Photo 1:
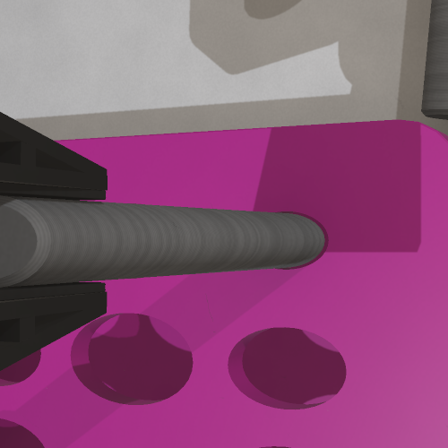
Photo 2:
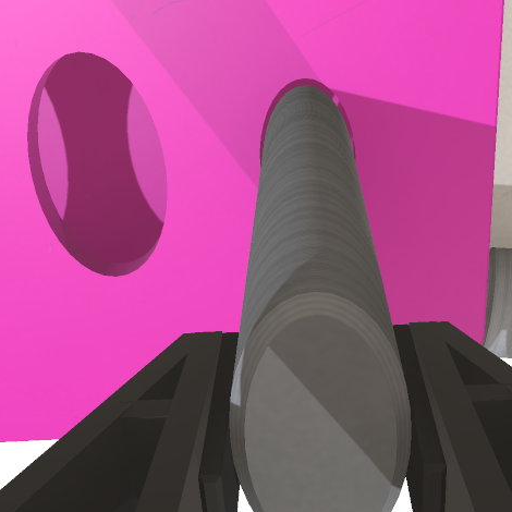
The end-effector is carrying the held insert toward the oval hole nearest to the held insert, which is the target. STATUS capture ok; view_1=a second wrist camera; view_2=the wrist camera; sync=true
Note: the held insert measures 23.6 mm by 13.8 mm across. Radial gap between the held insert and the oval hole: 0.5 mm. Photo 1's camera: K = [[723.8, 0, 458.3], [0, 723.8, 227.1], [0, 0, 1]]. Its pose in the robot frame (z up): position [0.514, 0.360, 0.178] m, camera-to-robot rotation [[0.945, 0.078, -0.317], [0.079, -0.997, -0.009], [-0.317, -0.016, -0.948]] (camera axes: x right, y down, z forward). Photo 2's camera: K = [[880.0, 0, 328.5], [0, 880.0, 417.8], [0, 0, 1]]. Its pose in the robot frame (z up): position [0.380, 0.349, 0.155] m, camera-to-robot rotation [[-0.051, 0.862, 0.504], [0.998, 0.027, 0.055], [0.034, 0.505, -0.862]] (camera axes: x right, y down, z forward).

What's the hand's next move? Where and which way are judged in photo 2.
It's lined up and straight, so push it straight in.
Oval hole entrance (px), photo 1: [285, 240]
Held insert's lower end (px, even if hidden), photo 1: [285, 240]
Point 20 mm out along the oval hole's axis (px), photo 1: [237, 240]
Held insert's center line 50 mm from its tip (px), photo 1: [142, 240]
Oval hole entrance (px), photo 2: [308, 162]
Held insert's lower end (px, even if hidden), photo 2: [308, 163]
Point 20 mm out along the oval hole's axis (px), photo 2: [310, 199]
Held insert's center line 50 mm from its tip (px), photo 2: [313, 284]
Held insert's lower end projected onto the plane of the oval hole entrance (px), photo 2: [308, 163]
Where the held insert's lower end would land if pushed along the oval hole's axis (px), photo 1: [286, 240]
